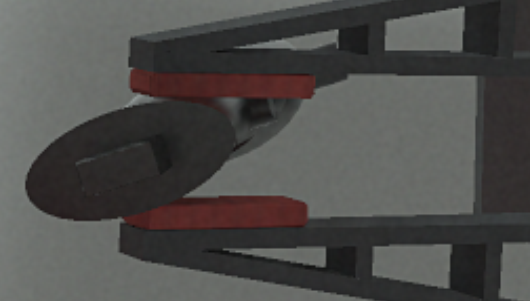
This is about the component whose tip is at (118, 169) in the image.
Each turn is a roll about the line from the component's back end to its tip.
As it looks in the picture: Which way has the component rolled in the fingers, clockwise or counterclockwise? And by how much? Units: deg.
counterclockwise, 21 degrees

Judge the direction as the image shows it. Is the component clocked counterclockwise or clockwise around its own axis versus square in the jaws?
counterclockwise
